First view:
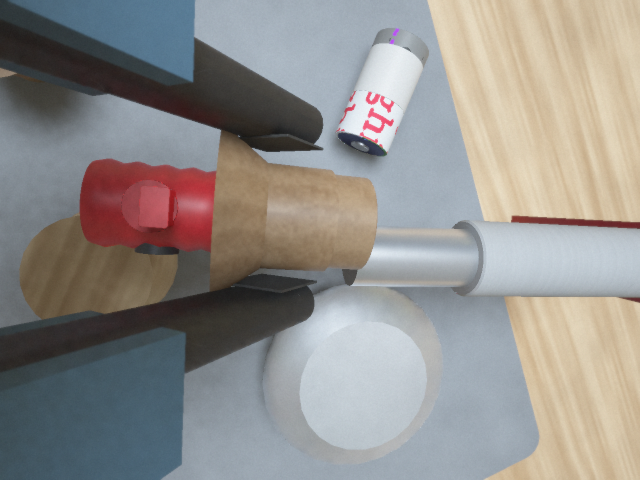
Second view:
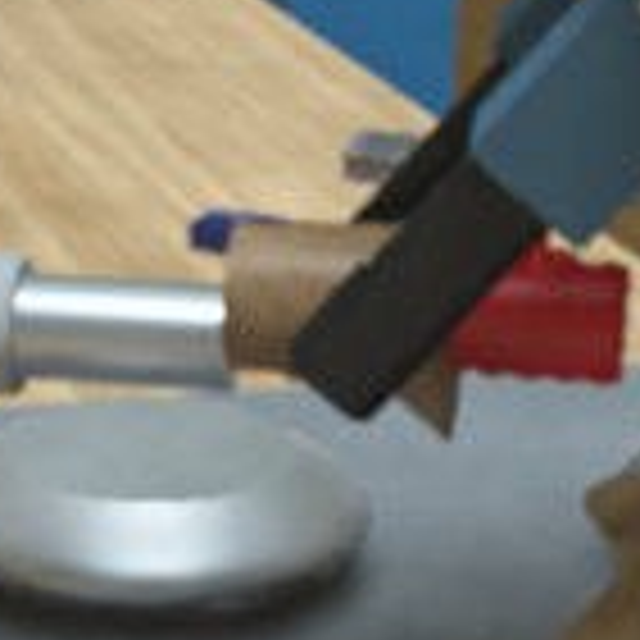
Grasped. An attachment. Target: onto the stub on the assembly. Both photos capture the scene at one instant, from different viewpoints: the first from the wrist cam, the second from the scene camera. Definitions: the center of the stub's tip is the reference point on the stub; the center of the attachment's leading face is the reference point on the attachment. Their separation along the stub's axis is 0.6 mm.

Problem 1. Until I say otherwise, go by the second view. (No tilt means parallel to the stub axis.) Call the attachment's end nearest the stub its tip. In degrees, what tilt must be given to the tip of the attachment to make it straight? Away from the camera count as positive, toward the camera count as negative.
-2°
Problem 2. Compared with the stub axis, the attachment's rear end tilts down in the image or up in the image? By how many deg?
Down, 1°
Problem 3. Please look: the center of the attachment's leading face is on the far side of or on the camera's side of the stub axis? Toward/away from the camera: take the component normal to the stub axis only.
Camera's side
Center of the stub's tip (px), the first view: (349, 254)
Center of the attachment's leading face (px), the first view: (361, 224)
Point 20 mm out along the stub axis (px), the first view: (285, 253)
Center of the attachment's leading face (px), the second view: (233, 296)
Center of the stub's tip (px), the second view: (237, 339)
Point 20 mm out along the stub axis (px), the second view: (348, 346)
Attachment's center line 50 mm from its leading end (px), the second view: (519, 317)
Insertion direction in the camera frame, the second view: [-0.99, -0.07, 0.08]
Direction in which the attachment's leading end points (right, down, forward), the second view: [-0.99, -0.08, 0.11]
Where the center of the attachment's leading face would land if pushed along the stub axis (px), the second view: (230, 295)
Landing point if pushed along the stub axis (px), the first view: (363, 224)
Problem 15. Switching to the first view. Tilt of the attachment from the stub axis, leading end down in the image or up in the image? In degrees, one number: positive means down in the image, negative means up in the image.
+2
